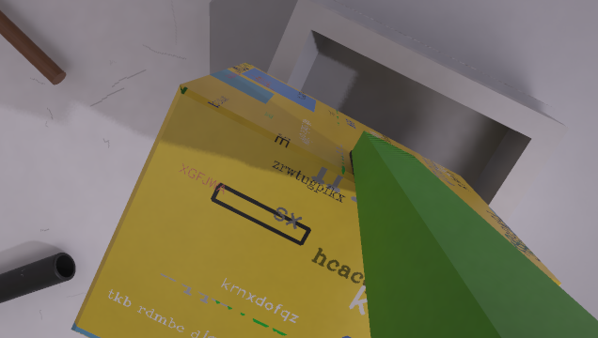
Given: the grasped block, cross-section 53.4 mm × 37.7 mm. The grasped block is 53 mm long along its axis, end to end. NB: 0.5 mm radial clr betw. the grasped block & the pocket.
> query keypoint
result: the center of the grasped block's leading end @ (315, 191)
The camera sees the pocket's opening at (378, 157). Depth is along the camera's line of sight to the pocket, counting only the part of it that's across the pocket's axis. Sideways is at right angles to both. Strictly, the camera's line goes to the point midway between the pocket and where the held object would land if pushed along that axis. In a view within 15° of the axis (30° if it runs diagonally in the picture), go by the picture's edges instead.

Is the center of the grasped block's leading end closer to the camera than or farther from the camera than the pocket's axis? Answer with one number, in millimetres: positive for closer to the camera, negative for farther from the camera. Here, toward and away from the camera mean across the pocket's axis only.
-12.0
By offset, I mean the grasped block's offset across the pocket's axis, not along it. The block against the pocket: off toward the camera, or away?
away
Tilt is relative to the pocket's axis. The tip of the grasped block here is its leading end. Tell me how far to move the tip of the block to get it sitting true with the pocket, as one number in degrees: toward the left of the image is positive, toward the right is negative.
-9°
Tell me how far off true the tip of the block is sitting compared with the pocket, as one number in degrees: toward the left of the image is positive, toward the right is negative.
9°
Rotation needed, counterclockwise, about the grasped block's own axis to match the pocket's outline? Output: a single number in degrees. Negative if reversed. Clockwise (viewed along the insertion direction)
+2
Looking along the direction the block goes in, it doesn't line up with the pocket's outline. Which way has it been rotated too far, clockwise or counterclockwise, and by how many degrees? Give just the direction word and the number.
clockwise 2
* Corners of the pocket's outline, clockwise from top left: (311, 29), (531, 138), (442, 277), (246, 174)
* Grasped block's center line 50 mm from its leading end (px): (306, 299)
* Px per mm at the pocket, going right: 4.3
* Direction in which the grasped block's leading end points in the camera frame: [0.05, -0.27, 0.96]
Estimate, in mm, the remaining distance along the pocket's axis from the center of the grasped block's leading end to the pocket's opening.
Can't tell exactly from nearly end-on: roughly 1 to 14 mm. A side view would settle it.
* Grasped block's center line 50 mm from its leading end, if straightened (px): (246, 294)
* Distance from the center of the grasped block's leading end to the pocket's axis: 15.3 mm
